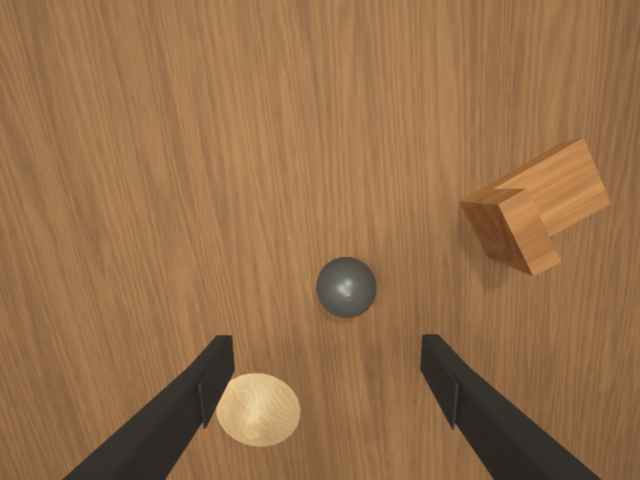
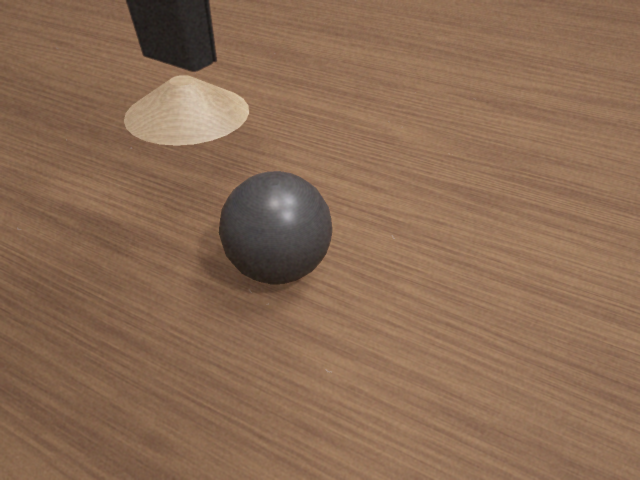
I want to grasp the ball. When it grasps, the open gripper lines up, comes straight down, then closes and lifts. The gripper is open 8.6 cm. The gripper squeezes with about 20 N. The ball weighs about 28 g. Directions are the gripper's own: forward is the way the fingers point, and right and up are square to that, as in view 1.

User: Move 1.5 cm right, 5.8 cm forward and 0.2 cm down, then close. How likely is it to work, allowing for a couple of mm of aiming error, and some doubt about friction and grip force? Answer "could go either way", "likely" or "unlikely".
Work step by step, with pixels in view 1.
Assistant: Open fingertips: (284, 304) and (411, 303)
Their height above the table: 4.3 cm
Way in: clear.
The fingers overlap it by 0.2 cm from their tips.
They meet a corner or a slope.
That's too steep for friction to hold.
Answer: unlikely

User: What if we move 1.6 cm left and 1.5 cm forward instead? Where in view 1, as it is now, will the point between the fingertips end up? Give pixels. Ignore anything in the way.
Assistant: (294, 334)

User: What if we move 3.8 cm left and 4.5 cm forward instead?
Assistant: (265, 309)
